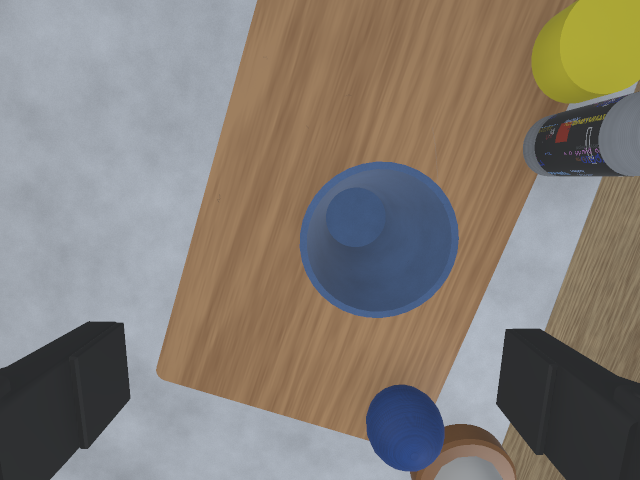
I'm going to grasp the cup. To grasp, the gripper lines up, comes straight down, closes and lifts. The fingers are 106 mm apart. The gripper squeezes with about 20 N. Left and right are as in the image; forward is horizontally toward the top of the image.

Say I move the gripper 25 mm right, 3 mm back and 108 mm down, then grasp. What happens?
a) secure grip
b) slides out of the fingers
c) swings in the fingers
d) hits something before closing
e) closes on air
a

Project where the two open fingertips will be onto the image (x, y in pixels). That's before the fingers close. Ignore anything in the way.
(270, 269) and (446, 273)

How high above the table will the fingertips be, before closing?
76 mm
